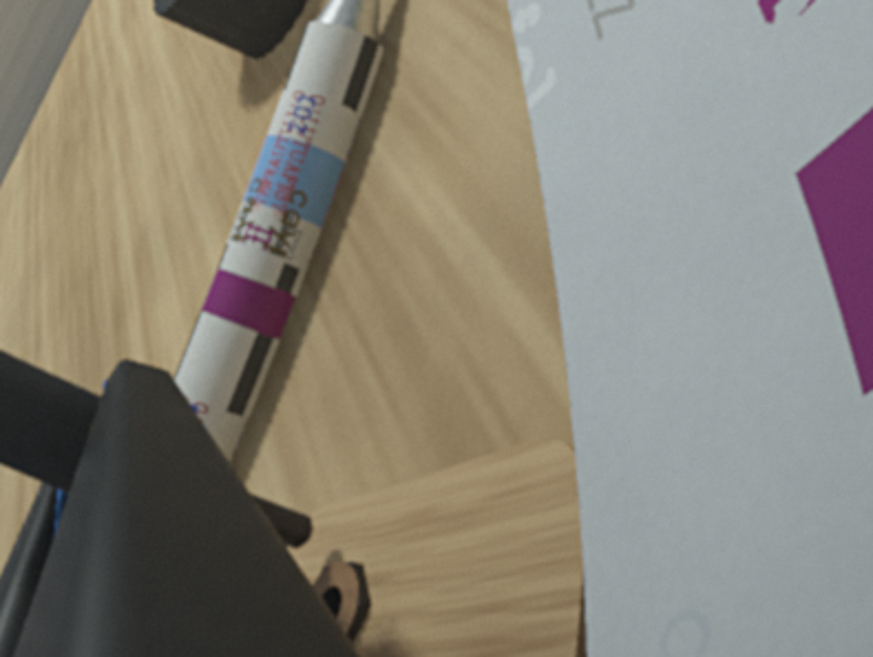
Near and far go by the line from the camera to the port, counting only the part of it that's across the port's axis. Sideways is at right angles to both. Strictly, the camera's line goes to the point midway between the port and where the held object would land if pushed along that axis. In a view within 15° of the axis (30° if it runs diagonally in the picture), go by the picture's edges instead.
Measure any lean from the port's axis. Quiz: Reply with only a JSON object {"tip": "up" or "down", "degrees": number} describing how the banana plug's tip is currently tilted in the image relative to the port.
{"tip": "down", "degrees": 4}
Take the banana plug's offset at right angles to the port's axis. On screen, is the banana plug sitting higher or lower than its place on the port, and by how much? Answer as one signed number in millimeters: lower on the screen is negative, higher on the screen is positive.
+7 mm
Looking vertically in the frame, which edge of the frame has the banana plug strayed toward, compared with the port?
The top edge
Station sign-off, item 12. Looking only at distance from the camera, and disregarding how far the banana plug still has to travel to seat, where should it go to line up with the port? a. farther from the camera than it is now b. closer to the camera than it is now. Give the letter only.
b
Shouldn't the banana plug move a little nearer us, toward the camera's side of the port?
Yes
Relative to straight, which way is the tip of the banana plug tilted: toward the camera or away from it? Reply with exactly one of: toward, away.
away
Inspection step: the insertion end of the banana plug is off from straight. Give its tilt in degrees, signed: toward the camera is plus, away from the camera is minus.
-2°
